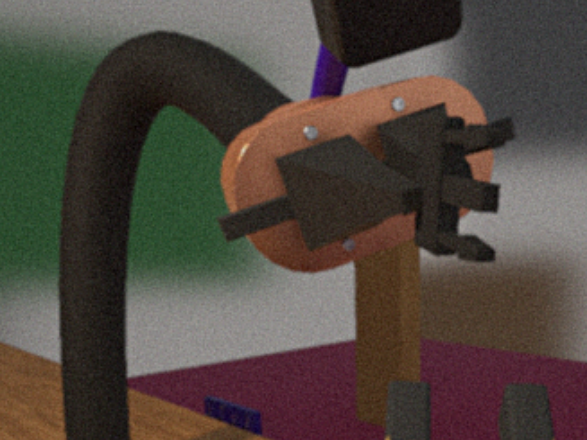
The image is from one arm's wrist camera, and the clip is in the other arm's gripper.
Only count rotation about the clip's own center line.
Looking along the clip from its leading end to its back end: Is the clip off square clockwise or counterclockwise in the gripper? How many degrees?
clockwise, 20 degrees
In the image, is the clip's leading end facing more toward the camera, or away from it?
toward
